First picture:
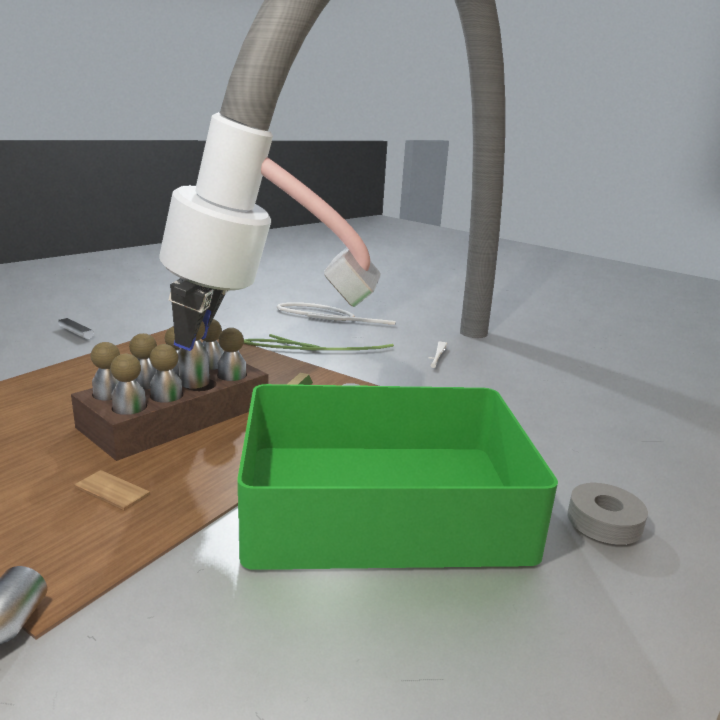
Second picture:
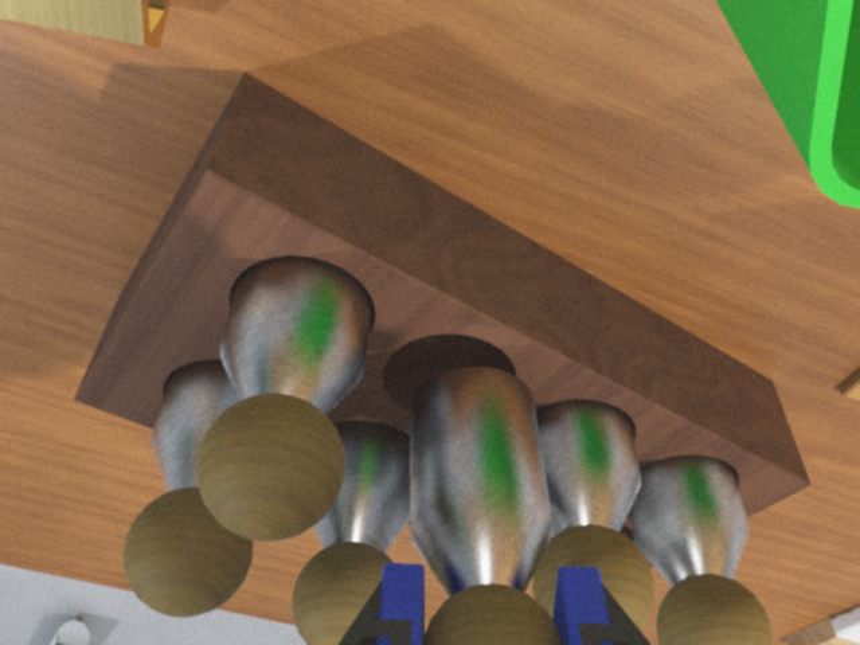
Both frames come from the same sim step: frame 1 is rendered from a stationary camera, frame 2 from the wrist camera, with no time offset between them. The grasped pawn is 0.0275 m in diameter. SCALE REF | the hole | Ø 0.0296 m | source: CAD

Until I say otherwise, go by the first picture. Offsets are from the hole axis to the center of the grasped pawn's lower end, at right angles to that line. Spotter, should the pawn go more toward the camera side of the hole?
No
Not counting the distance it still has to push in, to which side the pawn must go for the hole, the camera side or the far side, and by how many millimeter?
To the far side, 3 mm.
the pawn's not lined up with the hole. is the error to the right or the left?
to the left
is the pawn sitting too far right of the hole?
no
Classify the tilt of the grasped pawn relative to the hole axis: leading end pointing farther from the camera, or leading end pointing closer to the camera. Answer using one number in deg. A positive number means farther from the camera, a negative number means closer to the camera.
3
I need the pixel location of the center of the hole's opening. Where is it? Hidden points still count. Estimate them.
(200, 384)
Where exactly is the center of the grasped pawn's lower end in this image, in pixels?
(194, 382)
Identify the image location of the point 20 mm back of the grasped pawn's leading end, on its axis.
(193, 363)
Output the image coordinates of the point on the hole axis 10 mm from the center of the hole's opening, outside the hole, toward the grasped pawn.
(200, 375)
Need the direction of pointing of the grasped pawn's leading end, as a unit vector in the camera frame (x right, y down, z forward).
[-0.05, 0.90, 0.42]
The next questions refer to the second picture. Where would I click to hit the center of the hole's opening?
(449, 379)
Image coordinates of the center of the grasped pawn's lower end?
(471, 406)
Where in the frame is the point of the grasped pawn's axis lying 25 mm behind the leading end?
(479, 505)
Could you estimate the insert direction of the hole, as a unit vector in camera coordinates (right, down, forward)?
[0.02, -0.71, 0.70]
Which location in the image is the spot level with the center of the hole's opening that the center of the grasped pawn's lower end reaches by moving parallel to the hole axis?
(471, 391)
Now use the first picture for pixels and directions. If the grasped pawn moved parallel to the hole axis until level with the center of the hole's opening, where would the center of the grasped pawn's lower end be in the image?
(195, 386)
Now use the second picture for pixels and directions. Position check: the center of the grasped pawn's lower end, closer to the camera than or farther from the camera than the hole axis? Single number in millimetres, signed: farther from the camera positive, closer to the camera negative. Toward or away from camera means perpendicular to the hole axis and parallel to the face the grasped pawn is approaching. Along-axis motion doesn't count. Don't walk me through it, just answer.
4
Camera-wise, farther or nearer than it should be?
Farther
